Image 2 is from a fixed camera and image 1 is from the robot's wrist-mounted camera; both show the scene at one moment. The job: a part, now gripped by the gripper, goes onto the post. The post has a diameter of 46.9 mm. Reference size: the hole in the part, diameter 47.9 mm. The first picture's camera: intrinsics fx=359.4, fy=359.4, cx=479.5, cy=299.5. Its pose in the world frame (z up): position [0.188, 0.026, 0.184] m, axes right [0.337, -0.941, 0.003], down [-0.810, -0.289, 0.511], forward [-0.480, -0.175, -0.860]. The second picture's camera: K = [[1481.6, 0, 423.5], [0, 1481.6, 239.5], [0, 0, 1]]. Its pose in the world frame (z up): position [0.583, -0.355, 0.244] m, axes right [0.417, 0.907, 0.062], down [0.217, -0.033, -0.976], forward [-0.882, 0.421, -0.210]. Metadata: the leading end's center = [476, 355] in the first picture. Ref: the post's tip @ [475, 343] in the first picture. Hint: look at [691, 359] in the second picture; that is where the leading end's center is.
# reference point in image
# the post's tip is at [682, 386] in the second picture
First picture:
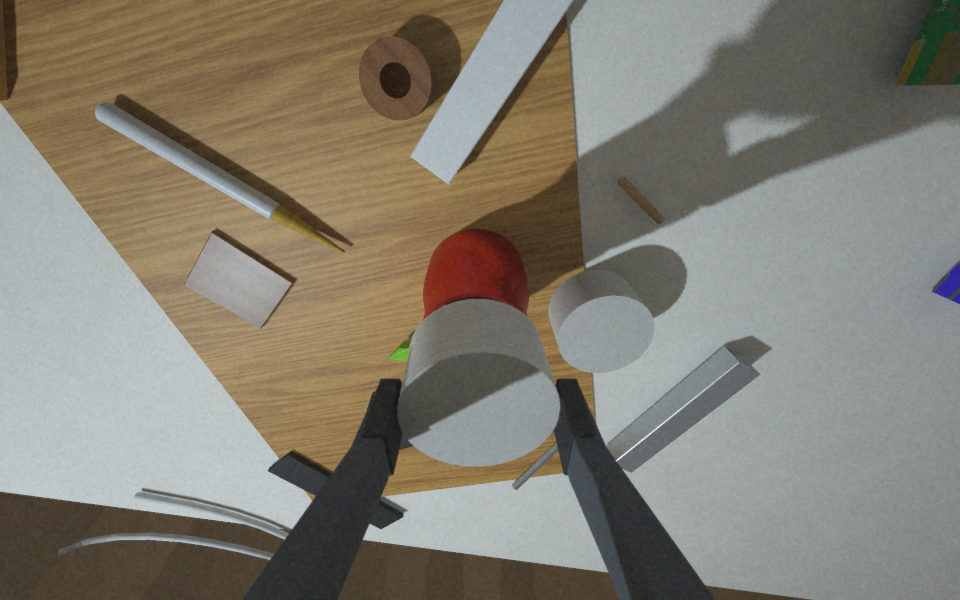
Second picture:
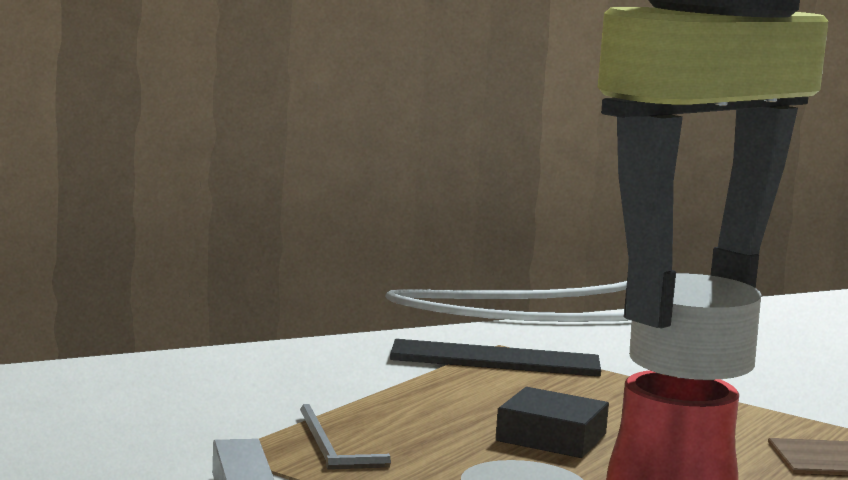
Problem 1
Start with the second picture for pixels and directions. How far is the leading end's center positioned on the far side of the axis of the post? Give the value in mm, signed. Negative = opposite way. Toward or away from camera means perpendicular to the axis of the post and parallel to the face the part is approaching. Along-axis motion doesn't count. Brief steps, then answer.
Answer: The second picture: leading end at [691, 359], post at [682, 386]
The first picture: leading end at [476, 355], post at [475, 343]
Let g be the gap along the axis, d the offset away from the second picture's camera, and s the offset to the right in the second picture
s ≈ 2.8 mm
In the second picture it looks 11.2 mm out along the axis: 0.96 g + 0.29 d = 11.2
In the first picture it looks 0.4 mm across the axis (right is positive): -0.82 d - 0.57 s = 0.4
Solving: g = 12.4 mm, d = -2.4 mm
Answer: -2.4

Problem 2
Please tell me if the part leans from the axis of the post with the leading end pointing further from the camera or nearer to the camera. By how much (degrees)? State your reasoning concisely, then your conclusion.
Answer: If it were straight, the part would be seen about 74° from end-on
It's seen about 72° from end-on
Its rear end leans 74 - 72 = 2° nearer to the camera, so its leading end points further from the camera
Answer: further, 2 degrees
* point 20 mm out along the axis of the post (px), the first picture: [475, 376]
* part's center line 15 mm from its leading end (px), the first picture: [477, 383]
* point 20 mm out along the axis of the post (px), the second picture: [686, 339]
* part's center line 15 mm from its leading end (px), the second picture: [694, 324]
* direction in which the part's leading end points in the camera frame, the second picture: [-0.03, 0.97, 0.24]
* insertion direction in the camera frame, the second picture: [-0.06, 0.98, 0.21]
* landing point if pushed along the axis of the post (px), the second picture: [688, 388]
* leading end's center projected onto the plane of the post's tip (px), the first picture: [476, 336]
